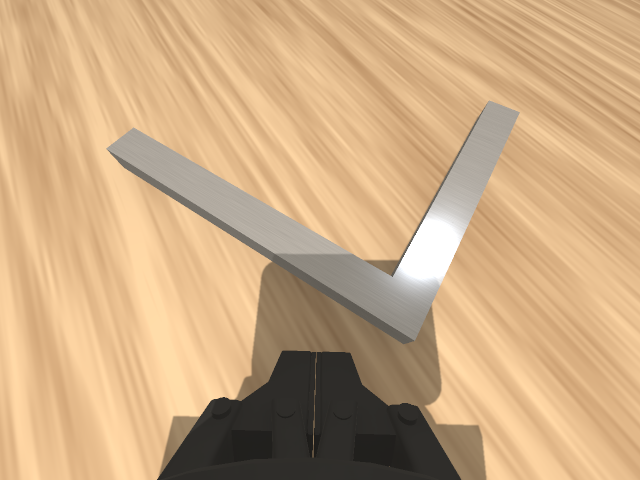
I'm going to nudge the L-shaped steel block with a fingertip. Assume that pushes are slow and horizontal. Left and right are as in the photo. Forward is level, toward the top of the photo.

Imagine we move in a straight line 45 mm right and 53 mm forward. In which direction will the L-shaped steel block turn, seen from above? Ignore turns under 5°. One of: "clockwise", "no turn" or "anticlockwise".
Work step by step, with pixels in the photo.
The push goes from (315, 364) to (427, 221).
In the photo, it goes mostly up.
The center of mass is at (344, 208).
The push's line passes right of the center of mass.
Pushing up, right of the center of mass, turns it counterclockwise.
Answer: anticlockwise
